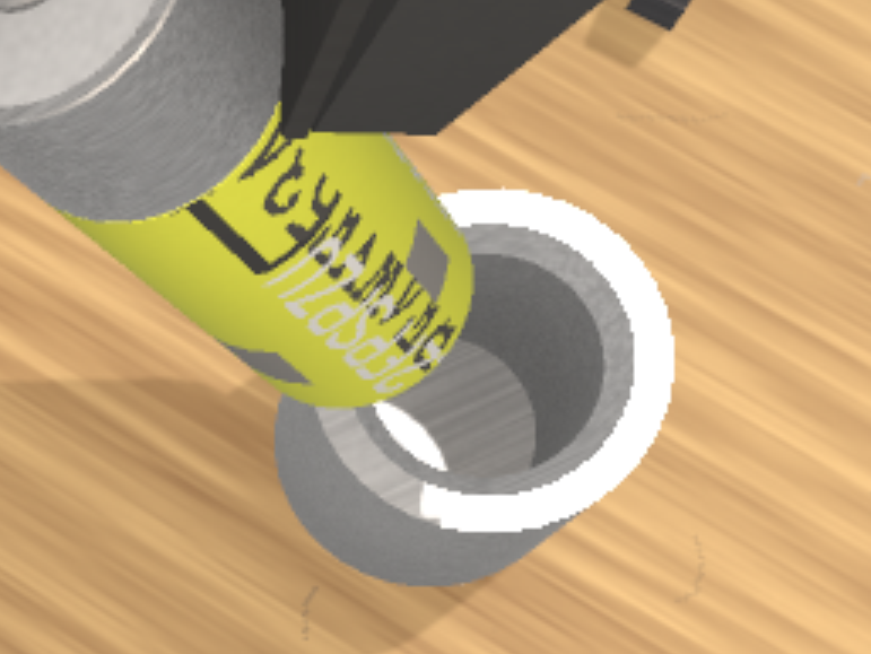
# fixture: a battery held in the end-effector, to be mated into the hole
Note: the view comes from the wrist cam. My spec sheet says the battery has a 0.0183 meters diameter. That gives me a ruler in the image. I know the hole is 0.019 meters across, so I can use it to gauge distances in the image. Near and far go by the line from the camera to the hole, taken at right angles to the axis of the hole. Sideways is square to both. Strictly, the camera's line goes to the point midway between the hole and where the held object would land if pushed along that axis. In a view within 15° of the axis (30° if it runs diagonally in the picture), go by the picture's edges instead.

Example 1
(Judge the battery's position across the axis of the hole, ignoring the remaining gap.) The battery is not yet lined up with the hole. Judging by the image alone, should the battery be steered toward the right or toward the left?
Toward the right
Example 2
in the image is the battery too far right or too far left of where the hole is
too far left
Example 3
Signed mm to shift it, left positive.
-11.8 mm
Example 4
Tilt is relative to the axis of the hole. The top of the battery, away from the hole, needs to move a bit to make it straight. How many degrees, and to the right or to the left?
20° to the right
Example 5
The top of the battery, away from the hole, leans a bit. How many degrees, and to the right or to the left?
20° to the left
